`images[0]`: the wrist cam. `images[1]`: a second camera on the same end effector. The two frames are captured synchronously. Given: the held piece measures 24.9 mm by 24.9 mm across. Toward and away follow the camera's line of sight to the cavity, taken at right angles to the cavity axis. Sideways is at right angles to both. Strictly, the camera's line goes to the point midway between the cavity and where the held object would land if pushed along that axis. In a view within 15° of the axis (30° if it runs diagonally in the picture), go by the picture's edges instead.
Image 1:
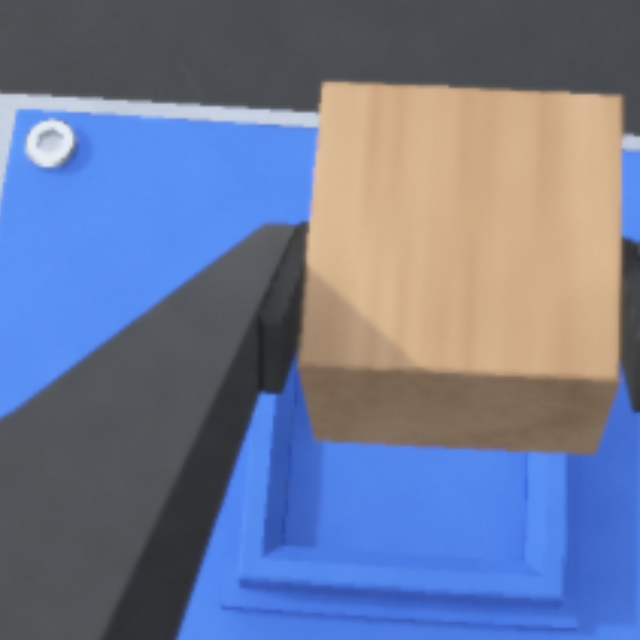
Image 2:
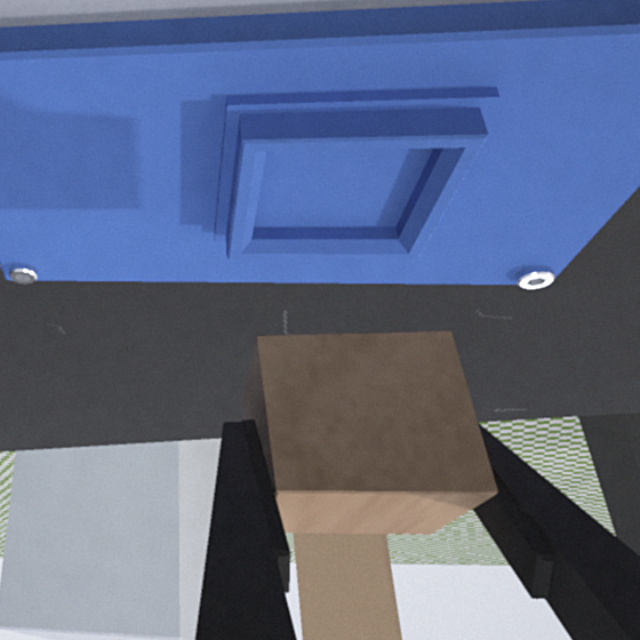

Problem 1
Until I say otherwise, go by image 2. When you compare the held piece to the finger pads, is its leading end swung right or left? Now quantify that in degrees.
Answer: 0°
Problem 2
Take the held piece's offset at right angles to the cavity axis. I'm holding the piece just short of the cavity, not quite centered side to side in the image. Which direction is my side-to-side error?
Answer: Leftward.
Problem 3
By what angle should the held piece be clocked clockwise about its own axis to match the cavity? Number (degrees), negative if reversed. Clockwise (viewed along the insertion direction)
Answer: 0
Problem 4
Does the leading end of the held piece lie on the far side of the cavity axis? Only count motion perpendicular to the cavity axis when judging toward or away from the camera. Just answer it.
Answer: yes
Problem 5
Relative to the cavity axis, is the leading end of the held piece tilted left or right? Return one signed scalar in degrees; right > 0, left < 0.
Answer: -3
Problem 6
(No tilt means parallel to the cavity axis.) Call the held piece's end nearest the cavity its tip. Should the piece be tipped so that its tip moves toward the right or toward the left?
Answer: Its tip should move toward the right.
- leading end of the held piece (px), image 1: [461, 318]
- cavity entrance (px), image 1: [411, 433]
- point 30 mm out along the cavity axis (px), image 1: [423, 336]
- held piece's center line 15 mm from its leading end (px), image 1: [464, 253]
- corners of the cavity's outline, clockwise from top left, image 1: [300, 312], [534, 328], [526, 557], [281, 541]
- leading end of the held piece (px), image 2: [334, 368]
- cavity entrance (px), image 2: [339, 207]
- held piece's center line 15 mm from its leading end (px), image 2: [353, 470]
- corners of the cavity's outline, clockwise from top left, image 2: [267, 159], [447, 156], [400, 248], [252, 248]
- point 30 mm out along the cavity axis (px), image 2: [365, 379]
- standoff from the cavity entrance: 0.027 m
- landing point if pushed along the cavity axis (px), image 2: [314, 217]
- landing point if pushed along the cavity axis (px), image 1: [444, 408]
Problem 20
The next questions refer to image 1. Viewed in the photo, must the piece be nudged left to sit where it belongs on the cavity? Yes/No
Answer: Yes
